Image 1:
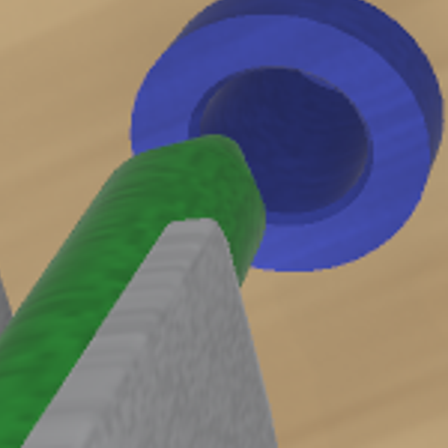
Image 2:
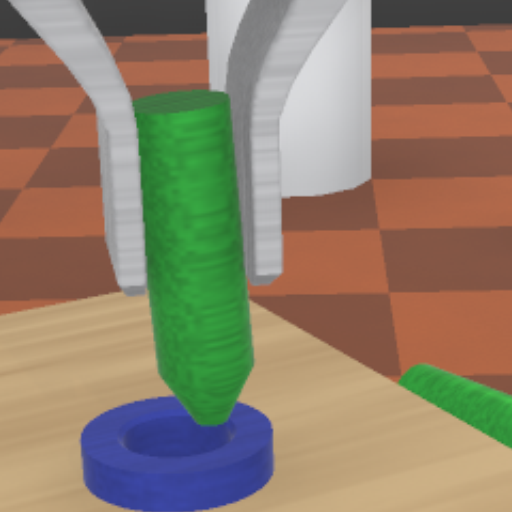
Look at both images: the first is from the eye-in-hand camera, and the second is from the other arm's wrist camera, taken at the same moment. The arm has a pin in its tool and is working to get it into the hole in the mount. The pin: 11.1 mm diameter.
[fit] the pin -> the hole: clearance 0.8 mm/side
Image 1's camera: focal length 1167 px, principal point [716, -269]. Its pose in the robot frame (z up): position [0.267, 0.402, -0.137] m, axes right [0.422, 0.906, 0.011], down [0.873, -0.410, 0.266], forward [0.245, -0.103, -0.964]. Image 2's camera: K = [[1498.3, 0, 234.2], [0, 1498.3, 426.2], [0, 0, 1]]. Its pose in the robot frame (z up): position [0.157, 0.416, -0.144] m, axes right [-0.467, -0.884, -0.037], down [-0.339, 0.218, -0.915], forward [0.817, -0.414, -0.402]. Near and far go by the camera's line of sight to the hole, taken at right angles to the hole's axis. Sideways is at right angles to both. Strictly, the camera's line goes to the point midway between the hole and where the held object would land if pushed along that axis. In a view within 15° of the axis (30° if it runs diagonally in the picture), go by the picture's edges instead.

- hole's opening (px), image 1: [280, 147]
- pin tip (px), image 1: [216, 156]
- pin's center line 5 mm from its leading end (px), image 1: [191, 200]
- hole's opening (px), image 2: [176, 432]
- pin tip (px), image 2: [211, 419]
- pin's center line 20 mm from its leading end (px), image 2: [194, 253]
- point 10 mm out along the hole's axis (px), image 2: [171, 351]
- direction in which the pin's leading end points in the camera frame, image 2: [0.09, 0.91, 0.41]
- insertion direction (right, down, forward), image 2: [0.04, 0.92, 0.40]
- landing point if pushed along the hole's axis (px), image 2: [212, 431]
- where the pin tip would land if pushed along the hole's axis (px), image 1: [224, 144]

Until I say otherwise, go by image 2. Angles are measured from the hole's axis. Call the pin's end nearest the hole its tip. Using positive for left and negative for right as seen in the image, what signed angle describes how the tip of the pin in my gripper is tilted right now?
-3°

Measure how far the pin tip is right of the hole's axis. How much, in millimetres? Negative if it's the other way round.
4.2

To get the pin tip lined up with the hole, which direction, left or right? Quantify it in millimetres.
4.2 mm left

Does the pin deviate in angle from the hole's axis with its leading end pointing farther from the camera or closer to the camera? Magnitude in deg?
0 degrees
